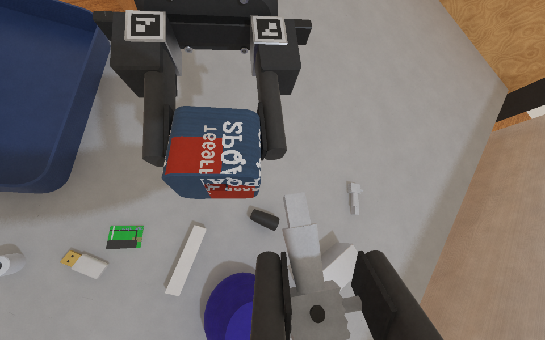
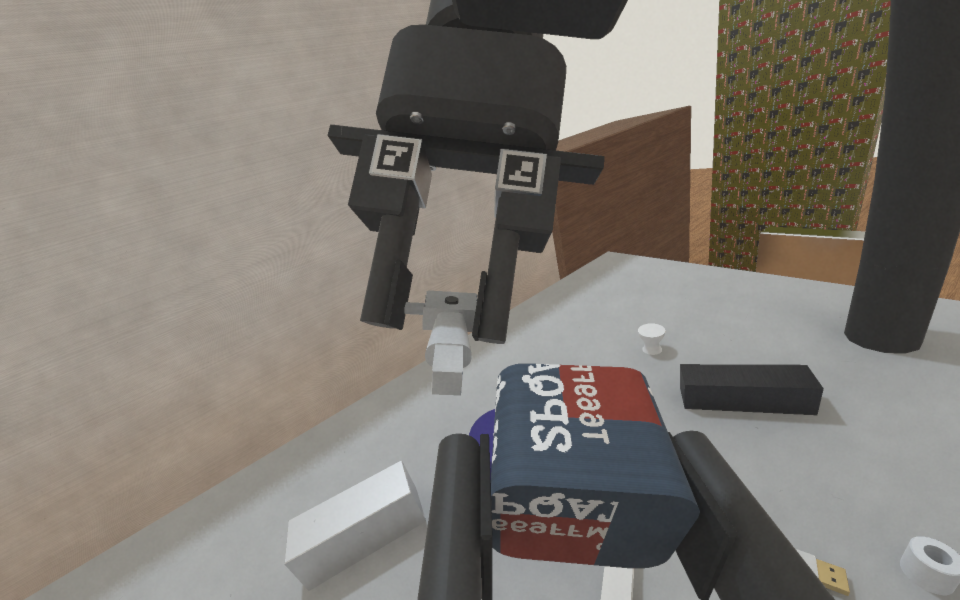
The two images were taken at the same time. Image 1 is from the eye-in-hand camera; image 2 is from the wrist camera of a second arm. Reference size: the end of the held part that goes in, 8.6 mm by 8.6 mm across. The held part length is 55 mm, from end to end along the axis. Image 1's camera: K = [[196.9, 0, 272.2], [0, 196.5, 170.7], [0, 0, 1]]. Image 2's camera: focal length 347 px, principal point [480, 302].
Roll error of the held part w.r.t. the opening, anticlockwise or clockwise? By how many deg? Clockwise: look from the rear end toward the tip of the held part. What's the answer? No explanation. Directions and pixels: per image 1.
7° anticlockwise

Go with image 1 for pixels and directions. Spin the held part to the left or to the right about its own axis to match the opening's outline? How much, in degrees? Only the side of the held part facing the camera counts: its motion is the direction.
7° right

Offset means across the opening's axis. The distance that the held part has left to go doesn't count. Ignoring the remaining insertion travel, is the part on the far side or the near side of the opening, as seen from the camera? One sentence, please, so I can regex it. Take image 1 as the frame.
It is on the far side.

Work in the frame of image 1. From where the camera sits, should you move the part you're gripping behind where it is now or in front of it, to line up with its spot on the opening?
In front

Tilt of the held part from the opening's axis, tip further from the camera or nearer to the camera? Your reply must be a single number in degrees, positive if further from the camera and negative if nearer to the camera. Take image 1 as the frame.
-9

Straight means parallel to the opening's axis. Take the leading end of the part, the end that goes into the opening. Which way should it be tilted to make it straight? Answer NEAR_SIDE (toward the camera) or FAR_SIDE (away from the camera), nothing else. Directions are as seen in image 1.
FAR_SIDE

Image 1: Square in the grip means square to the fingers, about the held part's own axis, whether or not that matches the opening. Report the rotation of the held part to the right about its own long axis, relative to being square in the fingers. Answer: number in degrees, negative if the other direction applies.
1

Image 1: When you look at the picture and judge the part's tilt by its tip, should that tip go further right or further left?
The tip should go further right.

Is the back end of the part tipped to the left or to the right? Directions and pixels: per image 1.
right

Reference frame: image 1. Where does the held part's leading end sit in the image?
[293, 194]

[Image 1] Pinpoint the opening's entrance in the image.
[217, 187]

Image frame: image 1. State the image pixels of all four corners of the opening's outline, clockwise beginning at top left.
[203, 184], [227, 184], [228, 191], [207, 191]

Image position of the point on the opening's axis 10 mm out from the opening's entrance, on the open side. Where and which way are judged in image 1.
[215, 211]

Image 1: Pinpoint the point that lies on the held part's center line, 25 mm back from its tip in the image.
[304, 254]

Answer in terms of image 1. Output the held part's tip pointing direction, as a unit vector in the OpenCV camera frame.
[-0.16, -0.96, 0.22]

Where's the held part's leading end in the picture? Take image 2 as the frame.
[446, 383]

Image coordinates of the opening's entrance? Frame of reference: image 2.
[565, 400]

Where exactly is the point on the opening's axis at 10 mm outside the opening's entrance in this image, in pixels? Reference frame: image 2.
[561, 372]

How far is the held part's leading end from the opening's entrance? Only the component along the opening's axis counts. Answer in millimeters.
3 mm

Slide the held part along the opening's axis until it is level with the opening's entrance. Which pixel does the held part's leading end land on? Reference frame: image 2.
[444, 392]

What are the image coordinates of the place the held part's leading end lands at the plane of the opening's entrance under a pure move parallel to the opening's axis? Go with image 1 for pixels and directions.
[292, 187]

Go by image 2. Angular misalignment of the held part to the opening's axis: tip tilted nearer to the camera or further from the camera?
nearer

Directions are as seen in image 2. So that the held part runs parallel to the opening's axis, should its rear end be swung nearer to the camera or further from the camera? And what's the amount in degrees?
9° nearer
